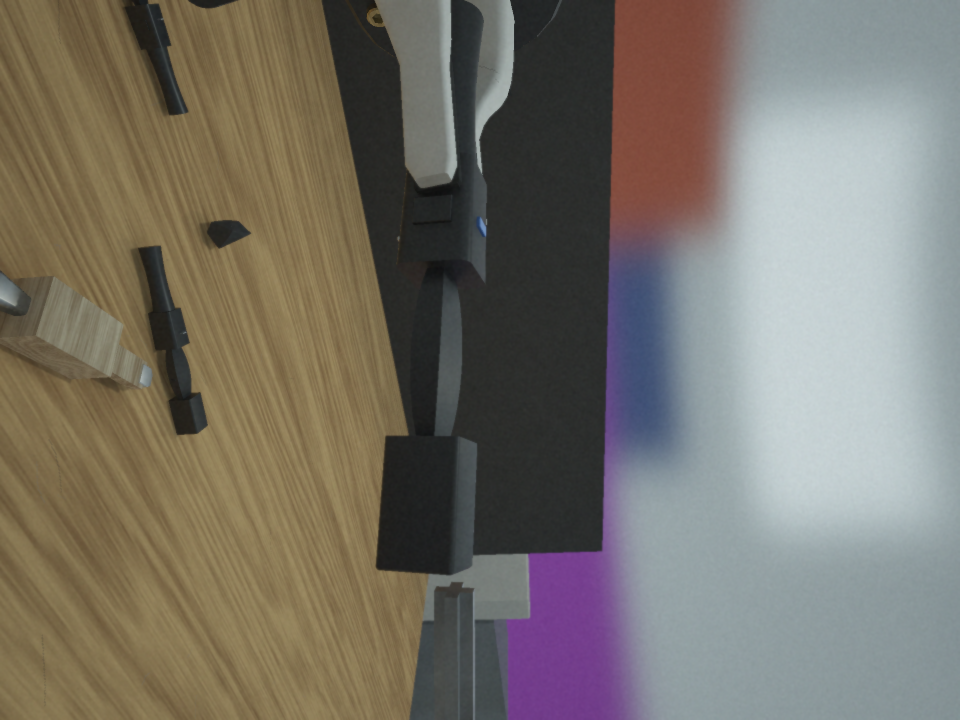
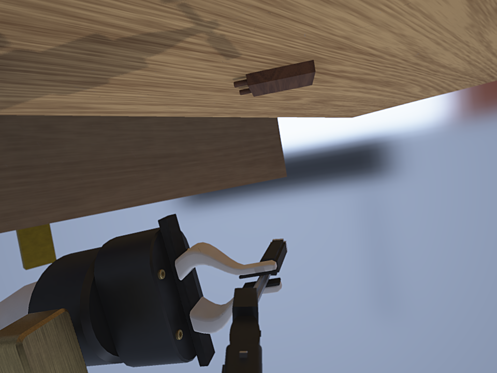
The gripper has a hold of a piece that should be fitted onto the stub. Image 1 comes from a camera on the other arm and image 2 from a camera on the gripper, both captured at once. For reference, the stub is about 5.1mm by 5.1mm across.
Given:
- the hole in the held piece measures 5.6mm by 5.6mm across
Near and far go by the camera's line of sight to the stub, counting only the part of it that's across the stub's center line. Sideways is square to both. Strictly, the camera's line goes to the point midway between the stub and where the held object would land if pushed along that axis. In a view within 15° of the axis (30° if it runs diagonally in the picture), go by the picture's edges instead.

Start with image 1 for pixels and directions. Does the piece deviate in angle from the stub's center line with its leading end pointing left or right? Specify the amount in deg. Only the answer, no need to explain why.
Left, 3°

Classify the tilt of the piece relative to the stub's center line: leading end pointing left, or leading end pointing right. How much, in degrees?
Left, 3°

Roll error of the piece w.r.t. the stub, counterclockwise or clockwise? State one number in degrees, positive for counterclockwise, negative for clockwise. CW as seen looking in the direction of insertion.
-7

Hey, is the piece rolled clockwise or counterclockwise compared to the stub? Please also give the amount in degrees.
Clockwise, 7°

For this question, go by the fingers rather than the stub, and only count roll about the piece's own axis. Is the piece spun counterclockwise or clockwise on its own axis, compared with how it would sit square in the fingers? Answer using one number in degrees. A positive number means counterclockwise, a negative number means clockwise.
0

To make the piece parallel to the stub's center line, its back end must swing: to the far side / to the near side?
Near side

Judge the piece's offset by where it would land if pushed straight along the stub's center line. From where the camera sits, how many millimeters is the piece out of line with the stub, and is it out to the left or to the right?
3.7 mm, to the left

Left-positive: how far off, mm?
3.7 mm

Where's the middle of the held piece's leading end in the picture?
[425, 568]

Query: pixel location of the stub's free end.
[454, 589]

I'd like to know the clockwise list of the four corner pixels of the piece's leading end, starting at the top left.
[373, 570], [402, 562], [473, 567], [452, 576]

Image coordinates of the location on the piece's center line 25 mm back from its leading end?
[436, 379]

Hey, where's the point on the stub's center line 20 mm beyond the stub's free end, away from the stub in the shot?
[453, 437]

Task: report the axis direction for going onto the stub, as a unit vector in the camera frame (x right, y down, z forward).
[0.00, 1.00, 0.02]

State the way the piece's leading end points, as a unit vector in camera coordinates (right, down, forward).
[-0.04, 0.97, -0.23]

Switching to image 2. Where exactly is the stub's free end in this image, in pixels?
[252, 302]

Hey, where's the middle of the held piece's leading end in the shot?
[246, 298]

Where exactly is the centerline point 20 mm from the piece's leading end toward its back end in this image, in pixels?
[245, 323]

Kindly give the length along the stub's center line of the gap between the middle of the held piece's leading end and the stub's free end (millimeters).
3.1 mm

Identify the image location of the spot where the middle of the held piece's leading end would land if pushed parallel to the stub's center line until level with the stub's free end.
[248, 295]

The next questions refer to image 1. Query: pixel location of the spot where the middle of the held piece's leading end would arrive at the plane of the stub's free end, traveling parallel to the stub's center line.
[425, 592]
